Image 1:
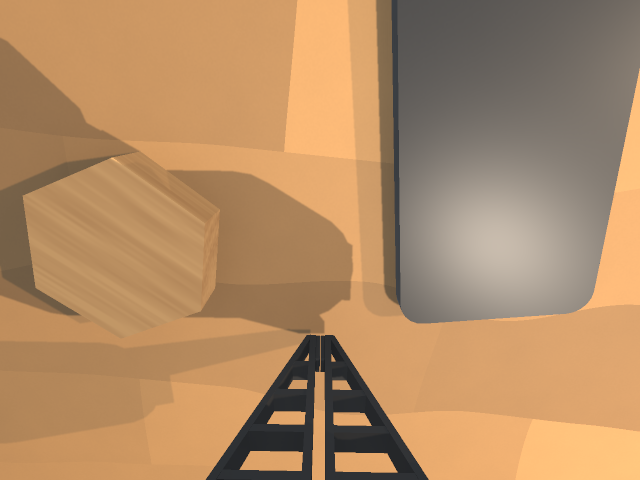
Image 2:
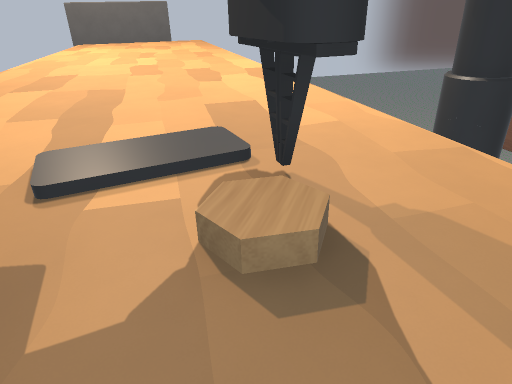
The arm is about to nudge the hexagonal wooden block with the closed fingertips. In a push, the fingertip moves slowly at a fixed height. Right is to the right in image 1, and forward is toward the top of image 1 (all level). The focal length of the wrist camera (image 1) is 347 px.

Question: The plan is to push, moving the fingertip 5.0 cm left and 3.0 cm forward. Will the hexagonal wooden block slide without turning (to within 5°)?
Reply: Yes

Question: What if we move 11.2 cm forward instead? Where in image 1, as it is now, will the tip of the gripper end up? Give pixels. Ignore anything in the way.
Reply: (320, 4)
